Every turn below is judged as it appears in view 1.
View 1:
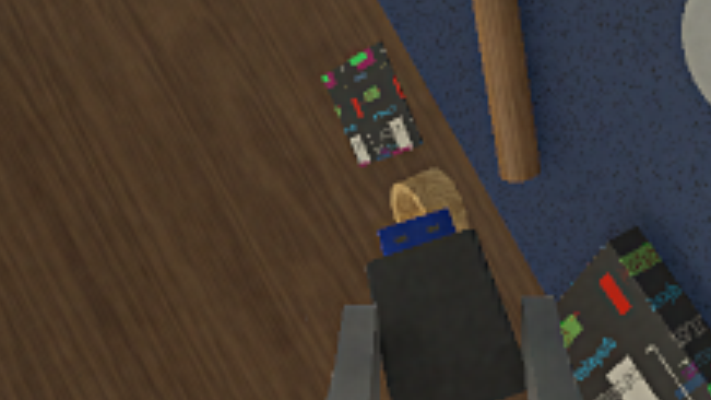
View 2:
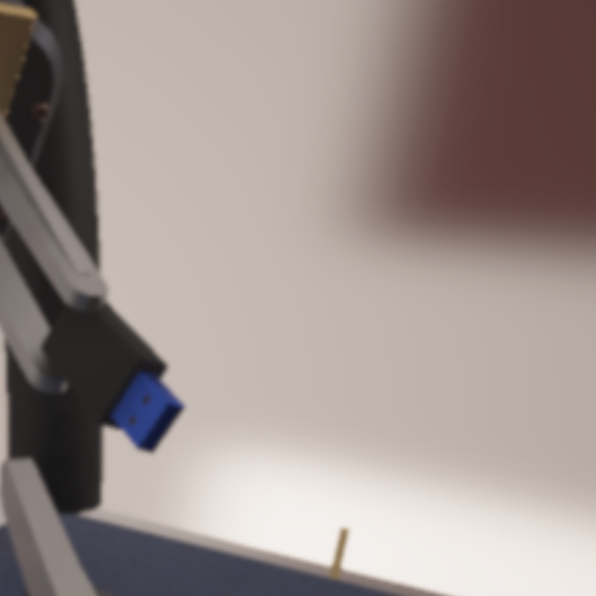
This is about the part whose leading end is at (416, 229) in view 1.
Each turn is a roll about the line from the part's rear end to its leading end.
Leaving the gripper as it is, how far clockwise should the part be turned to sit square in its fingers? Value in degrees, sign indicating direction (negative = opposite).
13.9
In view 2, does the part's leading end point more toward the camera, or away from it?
toward
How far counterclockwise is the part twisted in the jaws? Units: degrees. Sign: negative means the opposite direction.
13.9
